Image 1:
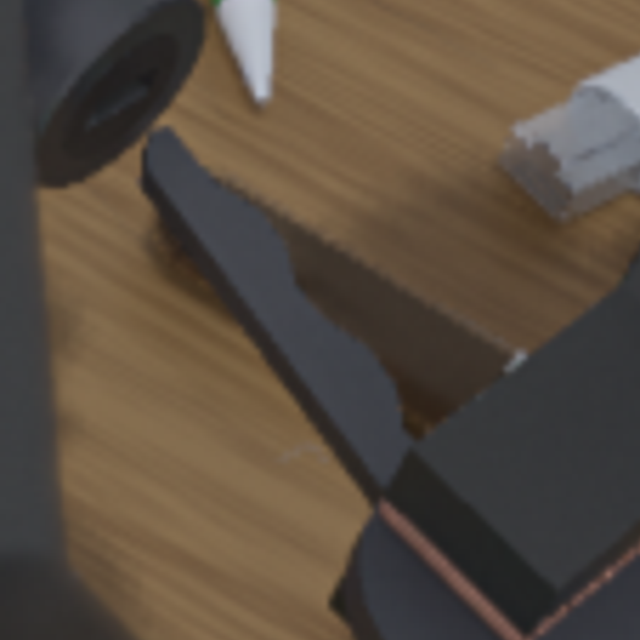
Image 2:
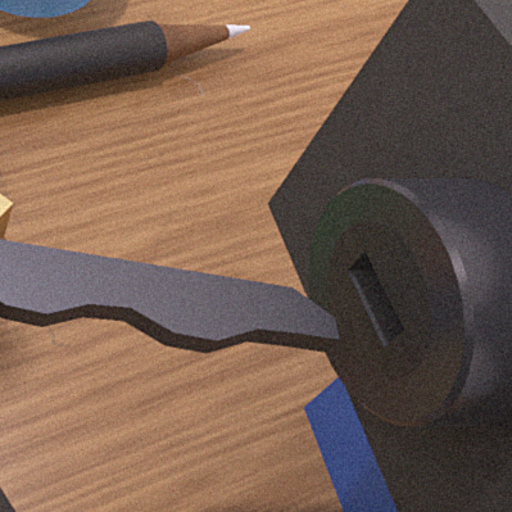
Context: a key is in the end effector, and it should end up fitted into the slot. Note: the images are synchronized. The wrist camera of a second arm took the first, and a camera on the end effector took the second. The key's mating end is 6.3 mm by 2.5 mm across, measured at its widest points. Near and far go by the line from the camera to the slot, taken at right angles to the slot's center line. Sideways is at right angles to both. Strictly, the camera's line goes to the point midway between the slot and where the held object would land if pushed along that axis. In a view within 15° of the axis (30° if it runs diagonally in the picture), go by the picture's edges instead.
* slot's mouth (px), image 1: (122,97)
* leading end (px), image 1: (155,138)
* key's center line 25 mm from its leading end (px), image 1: (346,393)
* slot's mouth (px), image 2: (375,298)
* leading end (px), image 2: (330,335)
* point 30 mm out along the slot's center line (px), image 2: (4,302)
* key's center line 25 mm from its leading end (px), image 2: (23,283)
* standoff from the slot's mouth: 3.0 mm
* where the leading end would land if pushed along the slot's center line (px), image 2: (365,334)
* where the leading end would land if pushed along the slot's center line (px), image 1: (128,113)
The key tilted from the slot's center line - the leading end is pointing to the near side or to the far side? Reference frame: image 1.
far side
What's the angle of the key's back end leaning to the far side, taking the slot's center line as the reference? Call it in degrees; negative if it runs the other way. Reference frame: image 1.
-7
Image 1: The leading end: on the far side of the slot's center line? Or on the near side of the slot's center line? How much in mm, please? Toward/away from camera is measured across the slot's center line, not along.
far side, 3.4 mm
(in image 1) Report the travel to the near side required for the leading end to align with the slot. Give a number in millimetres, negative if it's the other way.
3.4
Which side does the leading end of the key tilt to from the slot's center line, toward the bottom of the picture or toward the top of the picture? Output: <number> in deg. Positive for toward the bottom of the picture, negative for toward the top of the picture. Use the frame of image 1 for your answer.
-10
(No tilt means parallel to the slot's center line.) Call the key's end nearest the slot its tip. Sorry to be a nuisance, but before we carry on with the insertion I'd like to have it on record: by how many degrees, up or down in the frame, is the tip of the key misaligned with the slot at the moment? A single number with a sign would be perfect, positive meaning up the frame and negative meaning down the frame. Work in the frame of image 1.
+10°
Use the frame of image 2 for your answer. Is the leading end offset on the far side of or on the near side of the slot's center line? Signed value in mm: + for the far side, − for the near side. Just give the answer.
1.9
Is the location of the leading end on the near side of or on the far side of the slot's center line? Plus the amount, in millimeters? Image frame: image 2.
far side, 1.9 mm
